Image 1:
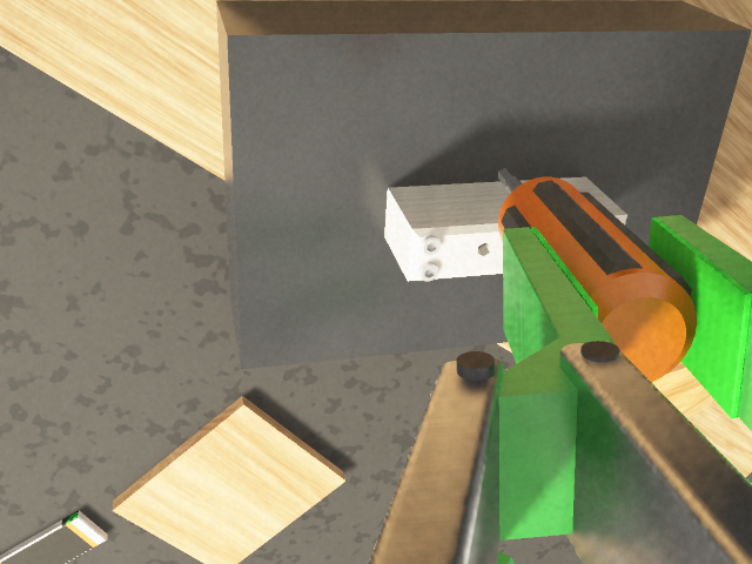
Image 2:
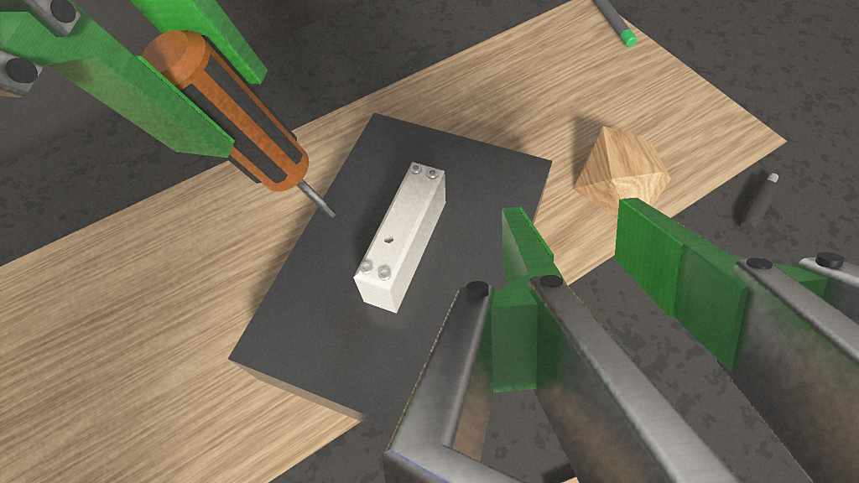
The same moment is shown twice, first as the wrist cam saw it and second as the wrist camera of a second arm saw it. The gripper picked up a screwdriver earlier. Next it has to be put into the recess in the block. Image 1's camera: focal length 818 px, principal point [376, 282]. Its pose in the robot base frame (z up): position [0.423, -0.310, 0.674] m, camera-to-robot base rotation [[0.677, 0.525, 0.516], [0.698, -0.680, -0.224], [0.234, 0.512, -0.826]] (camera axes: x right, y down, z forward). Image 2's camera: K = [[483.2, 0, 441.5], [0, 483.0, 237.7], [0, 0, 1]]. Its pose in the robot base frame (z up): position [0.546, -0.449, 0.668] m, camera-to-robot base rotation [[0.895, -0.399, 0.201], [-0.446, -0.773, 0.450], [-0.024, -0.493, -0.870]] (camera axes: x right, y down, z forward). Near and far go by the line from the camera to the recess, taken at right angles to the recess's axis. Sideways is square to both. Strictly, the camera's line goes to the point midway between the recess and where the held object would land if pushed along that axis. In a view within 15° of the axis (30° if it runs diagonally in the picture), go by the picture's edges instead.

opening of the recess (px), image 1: [484, 249]
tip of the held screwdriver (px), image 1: [504, 174]
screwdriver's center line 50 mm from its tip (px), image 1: [550, 230]
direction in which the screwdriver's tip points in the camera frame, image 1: [-0.06, -0.38, 0.92]
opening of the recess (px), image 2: [388, 239]
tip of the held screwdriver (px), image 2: [332, 214]
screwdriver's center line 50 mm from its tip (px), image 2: [274, 158]
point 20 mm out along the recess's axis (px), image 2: [383, 216]
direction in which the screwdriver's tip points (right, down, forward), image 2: [0.23, 0.38, 0.89]
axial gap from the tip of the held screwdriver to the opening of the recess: 7.0 mm
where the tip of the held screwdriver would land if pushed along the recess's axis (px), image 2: [335, 222]
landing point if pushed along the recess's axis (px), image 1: [495, 164]

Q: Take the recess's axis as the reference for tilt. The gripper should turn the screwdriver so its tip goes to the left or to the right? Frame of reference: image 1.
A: So the tip goes to the left.

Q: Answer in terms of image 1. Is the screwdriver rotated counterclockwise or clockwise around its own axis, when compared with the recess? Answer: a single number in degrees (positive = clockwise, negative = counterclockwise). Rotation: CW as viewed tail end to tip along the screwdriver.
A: -5

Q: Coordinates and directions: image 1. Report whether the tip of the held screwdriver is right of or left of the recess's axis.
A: right

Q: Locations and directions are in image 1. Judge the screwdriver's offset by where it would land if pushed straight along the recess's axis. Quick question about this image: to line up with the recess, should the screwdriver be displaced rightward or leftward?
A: It should be displaced leftward.

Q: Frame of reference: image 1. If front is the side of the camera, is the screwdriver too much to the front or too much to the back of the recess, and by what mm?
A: Too much to the front, 21.3 mm.

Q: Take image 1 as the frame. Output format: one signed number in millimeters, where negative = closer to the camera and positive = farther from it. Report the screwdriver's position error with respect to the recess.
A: -21.3

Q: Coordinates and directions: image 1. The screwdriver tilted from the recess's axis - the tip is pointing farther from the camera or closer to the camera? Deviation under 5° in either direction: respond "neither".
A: farther

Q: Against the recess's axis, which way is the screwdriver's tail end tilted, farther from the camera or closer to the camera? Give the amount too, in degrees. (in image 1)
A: closer, 14°
